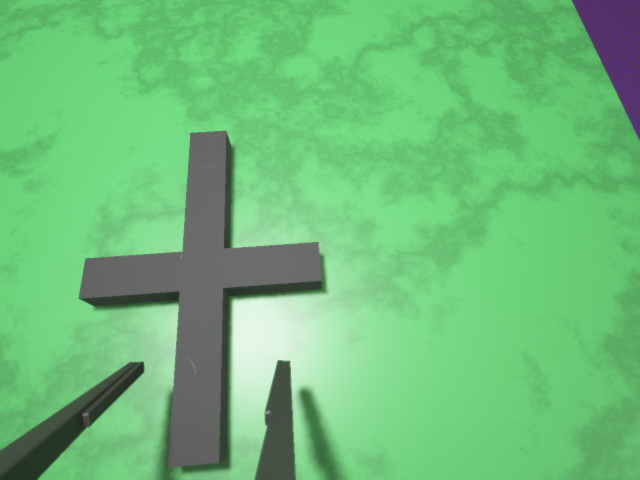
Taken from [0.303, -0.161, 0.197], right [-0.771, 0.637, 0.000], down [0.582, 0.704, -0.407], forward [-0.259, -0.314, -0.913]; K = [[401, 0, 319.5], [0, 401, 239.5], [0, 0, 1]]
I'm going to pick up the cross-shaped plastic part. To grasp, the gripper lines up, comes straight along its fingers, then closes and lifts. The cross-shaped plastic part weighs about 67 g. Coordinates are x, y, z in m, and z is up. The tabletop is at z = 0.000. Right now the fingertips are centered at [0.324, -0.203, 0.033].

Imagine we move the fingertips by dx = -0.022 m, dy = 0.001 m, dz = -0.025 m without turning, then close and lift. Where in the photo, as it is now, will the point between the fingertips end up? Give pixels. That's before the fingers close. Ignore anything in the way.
[265, 342]

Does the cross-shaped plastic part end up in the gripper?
No
